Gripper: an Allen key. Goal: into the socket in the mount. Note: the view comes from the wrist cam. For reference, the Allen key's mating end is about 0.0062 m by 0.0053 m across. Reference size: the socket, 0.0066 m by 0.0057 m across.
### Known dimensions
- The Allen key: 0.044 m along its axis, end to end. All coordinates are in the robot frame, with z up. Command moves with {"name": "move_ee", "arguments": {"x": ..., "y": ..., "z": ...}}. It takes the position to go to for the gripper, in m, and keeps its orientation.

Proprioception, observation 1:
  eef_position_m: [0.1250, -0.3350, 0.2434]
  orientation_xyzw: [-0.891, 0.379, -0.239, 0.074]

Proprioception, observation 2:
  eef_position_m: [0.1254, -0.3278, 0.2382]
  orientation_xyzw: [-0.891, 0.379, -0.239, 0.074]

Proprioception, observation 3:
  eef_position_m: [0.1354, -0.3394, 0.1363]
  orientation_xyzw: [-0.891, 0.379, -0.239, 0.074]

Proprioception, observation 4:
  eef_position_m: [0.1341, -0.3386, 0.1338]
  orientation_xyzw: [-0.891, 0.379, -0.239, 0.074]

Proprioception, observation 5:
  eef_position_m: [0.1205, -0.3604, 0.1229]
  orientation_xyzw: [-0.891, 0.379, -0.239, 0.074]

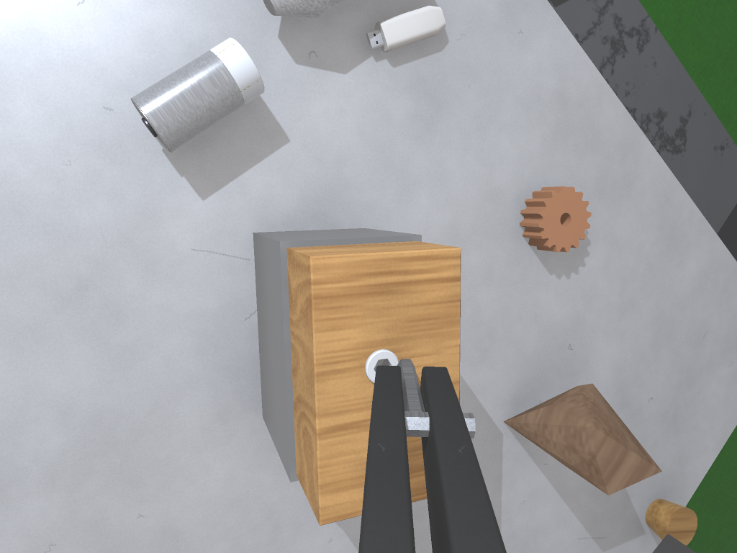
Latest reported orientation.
[-0.891, 0.379, -0.239, 0.074]
